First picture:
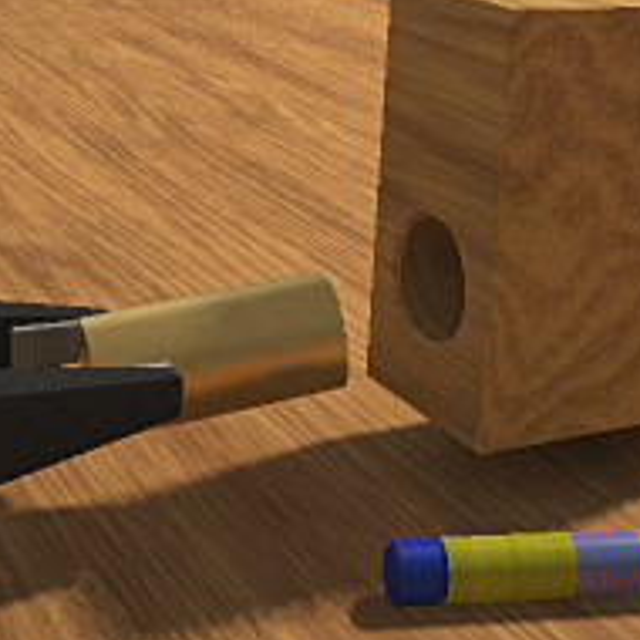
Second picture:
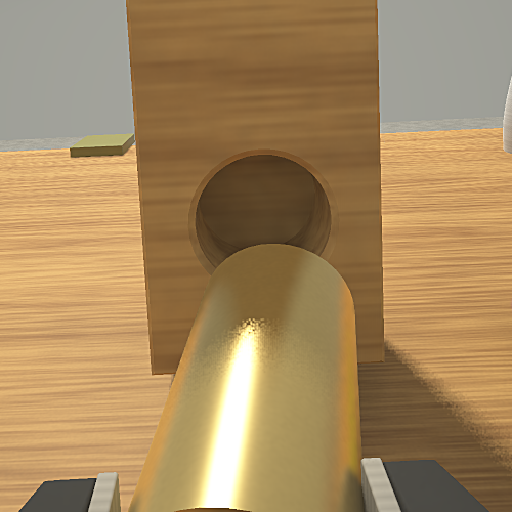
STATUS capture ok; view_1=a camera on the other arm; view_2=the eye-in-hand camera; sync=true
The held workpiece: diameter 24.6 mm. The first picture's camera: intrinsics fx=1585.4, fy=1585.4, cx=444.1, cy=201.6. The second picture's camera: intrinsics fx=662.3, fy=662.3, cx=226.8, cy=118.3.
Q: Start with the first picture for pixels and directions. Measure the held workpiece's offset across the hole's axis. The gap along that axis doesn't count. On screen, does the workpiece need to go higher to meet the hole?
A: Yes

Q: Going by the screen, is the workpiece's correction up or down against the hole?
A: The correction is up on the screen.

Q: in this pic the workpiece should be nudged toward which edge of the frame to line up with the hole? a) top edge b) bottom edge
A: a

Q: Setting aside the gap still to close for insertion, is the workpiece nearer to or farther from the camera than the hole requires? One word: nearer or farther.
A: farther

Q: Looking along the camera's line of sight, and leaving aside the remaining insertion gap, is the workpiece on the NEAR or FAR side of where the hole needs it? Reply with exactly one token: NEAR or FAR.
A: FAR

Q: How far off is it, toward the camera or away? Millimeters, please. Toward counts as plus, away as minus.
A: -3 mm

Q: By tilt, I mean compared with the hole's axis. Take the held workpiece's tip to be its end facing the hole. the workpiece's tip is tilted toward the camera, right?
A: yes

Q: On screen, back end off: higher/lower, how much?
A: Lower, 4.5°

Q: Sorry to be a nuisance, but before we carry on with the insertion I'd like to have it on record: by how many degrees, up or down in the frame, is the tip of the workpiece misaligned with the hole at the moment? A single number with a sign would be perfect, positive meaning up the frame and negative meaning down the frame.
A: +4.5°
